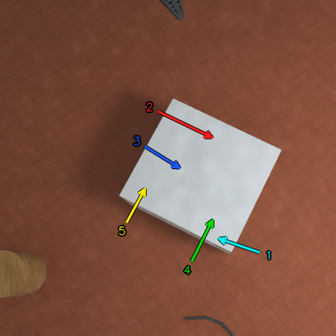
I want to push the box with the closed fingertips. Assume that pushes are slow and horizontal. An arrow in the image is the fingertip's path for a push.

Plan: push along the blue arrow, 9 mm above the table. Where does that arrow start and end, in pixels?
From (145, 146) to (178, 167)

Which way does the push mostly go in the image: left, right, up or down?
right

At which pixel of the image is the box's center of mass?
(202, 178)

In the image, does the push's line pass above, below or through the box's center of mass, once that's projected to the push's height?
Through it

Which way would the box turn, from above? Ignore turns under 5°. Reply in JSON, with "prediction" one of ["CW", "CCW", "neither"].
{"prediction": "neither"}
